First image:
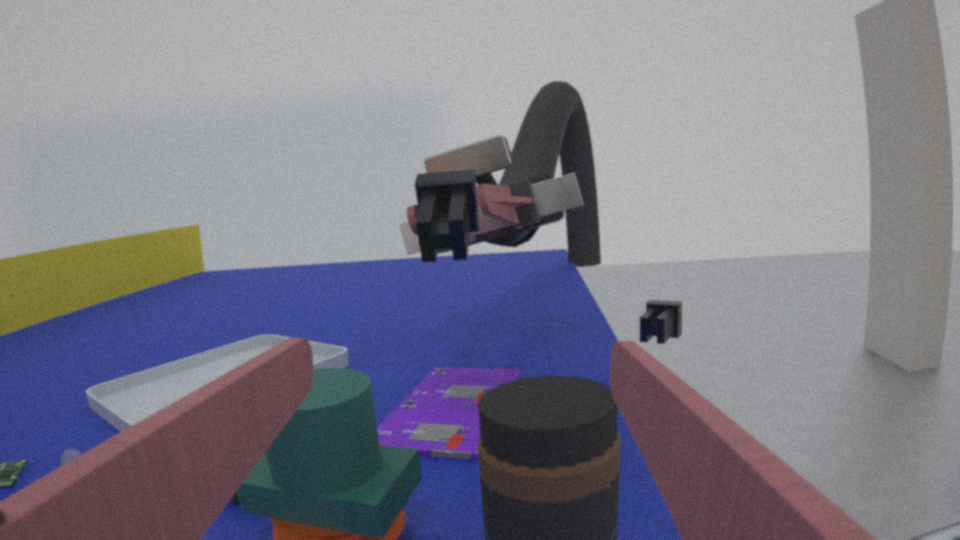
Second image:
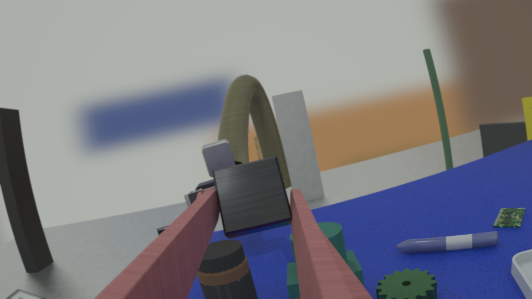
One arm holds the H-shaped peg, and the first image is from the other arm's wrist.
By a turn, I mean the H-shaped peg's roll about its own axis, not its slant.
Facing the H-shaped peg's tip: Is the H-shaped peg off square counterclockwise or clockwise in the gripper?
clockwise
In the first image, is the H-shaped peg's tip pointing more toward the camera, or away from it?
toward
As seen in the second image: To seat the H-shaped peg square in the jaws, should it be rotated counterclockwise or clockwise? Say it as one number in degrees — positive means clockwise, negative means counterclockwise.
14
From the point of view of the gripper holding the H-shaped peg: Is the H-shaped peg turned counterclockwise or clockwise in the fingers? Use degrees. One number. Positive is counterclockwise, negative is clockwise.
14
